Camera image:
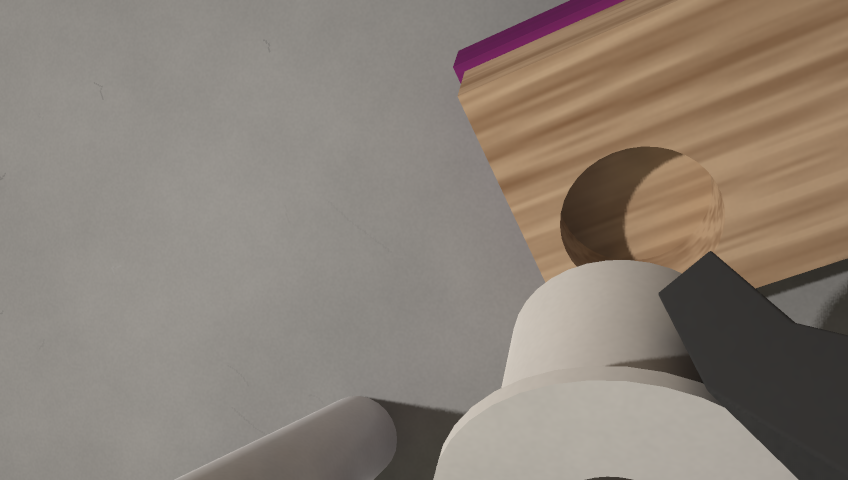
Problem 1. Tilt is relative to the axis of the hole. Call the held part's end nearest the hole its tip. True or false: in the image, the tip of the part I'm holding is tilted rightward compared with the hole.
True

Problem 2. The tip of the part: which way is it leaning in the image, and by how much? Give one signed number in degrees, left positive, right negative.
-7°

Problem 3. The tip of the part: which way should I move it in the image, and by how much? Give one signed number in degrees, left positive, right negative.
7°

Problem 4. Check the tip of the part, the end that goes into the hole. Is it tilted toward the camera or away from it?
Toward the camera

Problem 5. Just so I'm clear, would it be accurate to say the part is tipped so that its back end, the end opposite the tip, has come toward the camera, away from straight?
No

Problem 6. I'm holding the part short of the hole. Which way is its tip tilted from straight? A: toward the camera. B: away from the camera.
A

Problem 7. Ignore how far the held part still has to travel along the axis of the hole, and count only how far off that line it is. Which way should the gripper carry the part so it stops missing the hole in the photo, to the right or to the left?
It should carry it to the right.

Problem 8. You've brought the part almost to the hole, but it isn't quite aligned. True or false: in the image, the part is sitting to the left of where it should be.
True

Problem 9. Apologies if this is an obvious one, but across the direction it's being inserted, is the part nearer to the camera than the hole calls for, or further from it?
nearer

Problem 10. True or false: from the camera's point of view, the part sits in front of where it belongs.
True

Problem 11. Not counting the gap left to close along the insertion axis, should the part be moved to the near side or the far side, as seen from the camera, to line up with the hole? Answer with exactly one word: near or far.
far
